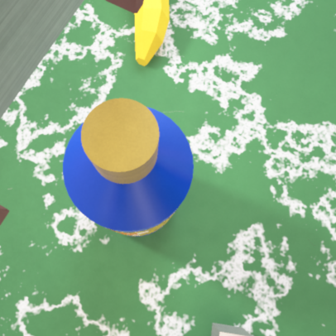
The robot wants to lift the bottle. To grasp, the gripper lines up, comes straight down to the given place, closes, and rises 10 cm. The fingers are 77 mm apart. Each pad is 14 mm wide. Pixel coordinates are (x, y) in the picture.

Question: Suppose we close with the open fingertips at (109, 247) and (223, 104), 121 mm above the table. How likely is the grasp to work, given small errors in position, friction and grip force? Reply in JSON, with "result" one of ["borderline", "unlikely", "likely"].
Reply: {"result": "unlikely"}
